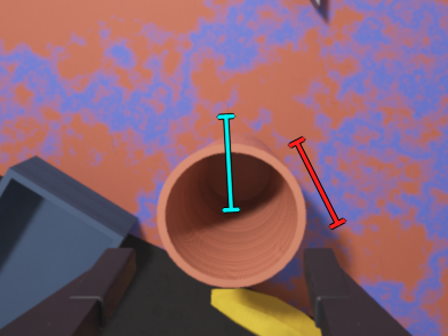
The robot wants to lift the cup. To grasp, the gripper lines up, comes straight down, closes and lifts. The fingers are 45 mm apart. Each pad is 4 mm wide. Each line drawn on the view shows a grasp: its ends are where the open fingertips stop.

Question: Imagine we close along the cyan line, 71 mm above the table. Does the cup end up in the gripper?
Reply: Yes.
